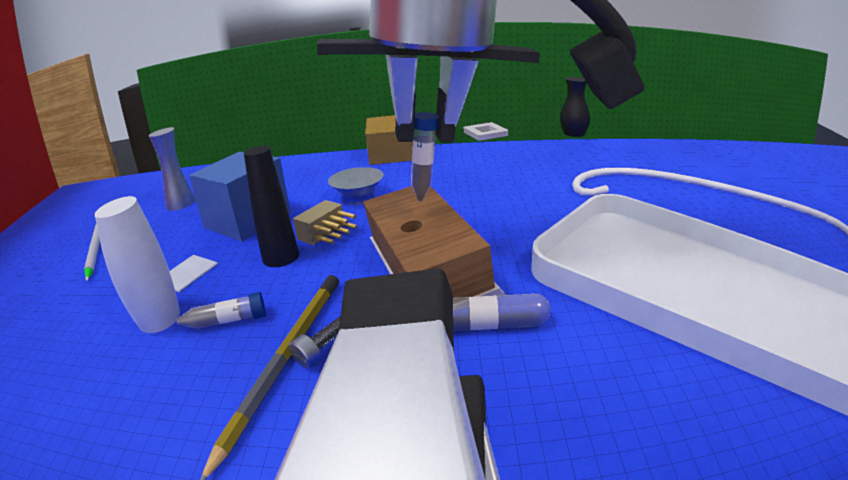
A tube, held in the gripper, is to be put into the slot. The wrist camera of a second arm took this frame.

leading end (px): [420, 201]
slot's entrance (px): [411, 226]
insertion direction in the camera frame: [0.18, 0.83, 0.52]
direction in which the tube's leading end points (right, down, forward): [-0.06, 0.85, 0.52]
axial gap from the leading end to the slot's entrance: 9.1 mm
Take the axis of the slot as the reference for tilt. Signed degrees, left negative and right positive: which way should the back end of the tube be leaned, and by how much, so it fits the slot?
-14°
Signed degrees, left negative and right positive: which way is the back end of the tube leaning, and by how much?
+14°
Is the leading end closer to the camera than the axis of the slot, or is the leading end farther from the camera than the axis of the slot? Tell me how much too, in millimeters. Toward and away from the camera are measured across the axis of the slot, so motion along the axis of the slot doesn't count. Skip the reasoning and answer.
10.4 mm farther
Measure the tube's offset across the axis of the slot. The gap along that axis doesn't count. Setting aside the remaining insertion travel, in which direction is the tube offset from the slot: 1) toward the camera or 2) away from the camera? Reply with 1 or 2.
2
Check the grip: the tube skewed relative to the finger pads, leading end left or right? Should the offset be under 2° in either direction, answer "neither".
neither
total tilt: 14°
